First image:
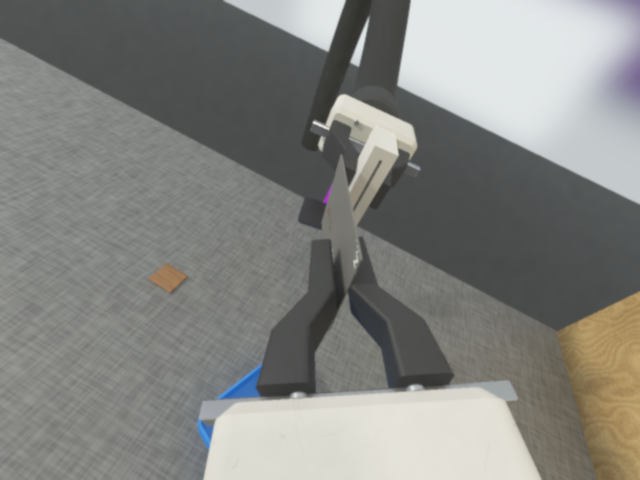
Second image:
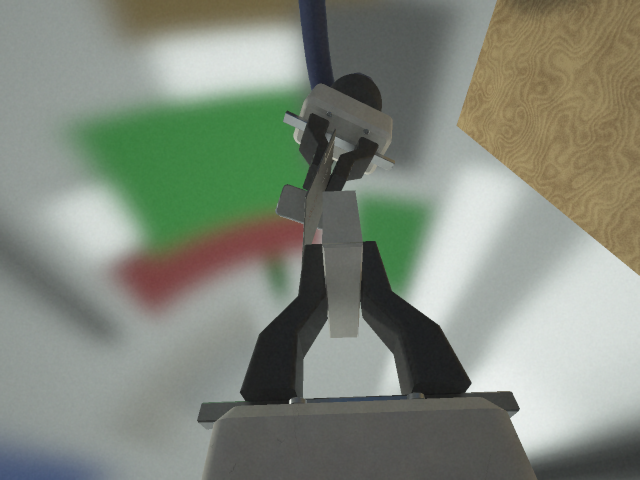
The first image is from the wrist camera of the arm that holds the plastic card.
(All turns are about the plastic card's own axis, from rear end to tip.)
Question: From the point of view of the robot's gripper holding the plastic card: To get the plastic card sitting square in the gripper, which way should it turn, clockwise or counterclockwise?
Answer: counterclockwise
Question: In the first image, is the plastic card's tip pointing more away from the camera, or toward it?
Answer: away
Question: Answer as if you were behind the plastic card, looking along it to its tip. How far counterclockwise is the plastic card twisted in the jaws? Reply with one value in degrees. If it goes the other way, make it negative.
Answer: -16
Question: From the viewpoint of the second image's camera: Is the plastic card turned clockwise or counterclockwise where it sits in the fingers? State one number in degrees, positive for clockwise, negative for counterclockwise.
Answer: -16
